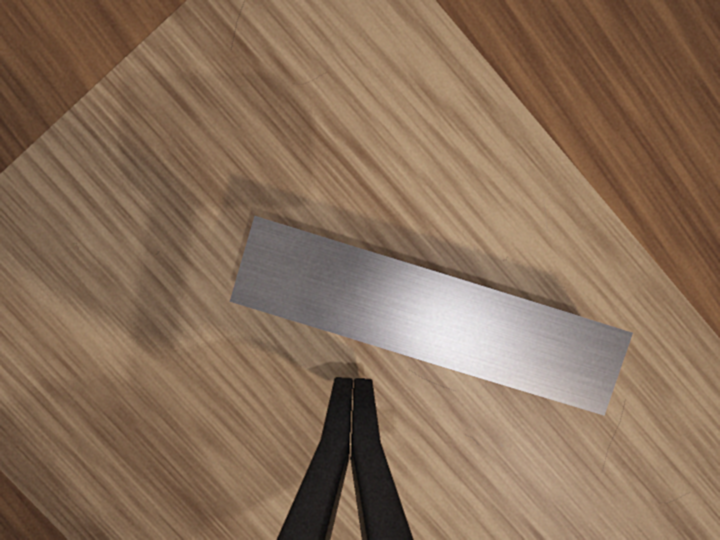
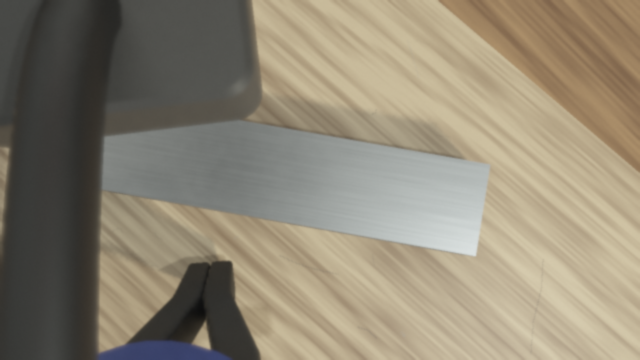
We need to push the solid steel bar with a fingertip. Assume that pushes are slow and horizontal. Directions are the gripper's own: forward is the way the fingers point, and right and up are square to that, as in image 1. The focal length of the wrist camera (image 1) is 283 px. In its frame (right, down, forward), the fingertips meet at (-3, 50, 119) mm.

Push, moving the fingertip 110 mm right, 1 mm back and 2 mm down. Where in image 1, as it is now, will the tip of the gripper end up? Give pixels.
(612, 405)

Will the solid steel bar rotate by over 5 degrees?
No.

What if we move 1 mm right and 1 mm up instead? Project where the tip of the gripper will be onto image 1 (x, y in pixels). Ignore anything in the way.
(355, 386)
